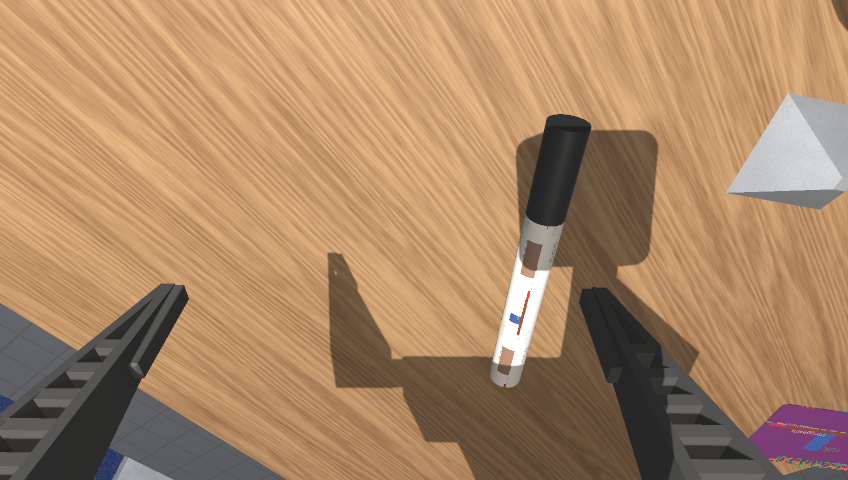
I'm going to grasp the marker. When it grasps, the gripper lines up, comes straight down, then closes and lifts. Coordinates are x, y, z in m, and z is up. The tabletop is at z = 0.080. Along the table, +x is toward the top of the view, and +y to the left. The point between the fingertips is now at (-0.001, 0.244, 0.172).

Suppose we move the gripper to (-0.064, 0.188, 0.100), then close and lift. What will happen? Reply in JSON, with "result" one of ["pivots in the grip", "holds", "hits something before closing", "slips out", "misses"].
{"result": "misses"}

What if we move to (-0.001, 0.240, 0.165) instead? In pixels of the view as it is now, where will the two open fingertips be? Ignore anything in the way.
(215, 272) and (590, 275)

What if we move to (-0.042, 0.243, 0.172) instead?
(232, 397) and (560, 401)

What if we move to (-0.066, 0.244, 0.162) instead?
(253, 419) and (536, 422)

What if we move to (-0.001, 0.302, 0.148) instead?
(14, 230) and (349, 233)
